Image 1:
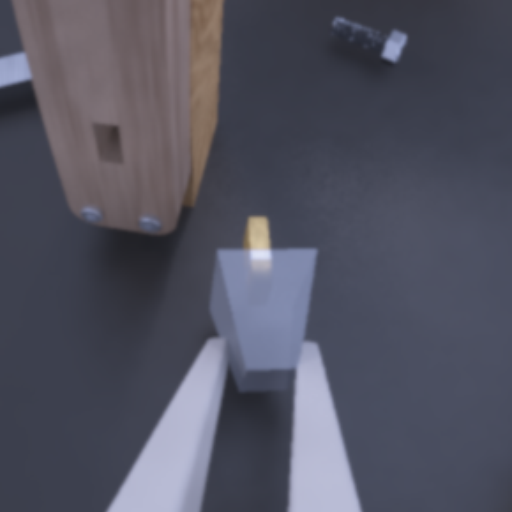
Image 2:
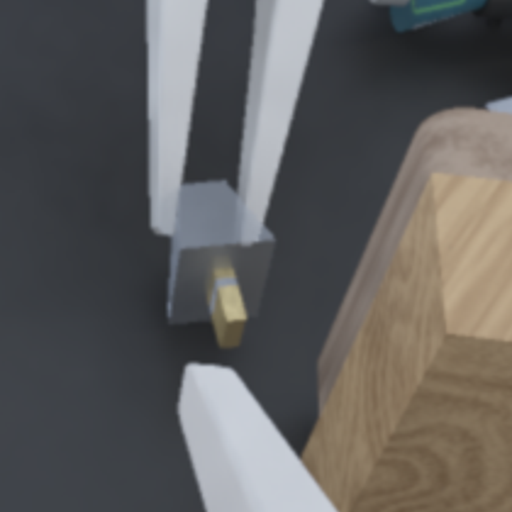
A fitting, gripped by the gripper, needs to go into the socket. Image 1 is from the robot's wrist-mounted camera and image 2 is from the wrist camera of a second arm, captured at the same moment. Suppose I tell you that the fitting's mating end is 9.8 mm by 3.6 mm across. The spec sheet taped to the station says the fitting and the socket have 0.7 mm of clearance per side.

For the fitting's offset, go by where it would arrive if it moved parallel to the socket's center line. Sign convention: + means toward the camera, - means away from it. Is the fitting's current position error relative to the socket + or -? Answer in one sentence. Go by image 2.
The error is -.

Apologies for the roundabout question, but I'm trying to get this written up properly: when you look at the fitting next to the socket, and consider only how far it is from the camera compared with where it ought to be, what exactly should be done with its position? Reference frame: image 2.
Move it closer to the camera

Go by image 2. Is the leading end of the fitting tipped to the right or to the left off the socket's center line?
right

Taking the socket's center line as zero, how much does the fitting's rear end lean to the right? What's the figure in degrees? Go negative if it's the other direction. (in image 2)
-13

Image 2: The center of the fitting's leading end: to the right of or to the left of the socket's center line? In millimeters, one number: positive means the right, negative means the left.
-32

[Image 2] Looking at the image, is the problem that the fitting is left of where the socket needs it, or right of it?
It's left of it.

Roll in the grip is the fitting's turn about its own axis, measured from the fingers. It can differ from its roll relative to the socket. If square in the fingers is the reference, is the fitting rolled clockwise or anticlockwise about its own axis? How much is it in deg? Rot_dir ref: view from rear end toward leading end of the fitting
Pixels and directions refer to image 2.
clockwise, 10°

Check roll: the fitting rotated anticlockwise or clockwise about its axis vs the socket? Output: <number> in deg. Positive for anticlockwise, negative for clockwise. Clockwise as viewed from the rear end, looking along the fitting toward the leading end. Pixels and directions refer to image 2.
-3

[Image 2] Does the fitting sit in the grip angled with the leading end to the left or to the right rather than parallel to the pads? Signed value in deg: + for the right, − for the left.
8

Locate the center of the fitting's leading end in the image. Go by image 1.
(254, 229)

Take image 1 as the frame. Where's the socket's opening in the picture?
(108, 144)

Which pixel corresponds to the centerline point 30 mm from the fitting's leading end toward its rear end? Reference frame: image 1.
(267, 371)

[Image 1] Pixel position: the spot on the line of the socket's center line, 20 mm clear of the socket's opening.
(74, 237)

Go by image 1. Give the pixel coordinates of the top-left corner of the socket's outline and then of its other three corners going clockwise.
(91, 122), (118, 125), (124, 164), (99, 161)

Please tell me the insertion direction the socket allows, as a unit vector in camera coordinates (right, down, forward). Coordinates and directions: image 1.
[0.11, -0.88, 0.47]

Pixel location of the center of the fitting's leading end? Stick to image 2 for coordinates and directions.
(233, 333)

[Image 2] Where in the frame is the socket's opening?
(418, 297)

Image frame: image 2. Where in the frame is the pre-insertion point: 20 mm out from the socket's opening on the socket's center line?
(411, 208)

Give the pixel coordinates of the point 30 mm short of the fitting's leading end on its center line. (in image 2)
(200, 210)

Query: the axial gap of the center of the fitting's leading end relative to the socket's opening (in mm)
1 mm

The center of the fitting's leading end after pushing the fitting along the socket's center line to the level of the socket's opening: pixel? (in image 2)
(233, 336)

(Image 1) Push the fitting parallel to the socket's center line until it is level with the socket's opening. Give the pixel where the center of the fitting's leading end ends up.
(255, 226)

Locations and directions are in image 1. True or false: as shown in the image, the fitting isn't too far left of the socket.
True

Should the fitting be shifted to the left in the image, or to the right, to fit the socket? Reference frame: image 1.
It should be shifted to the left.
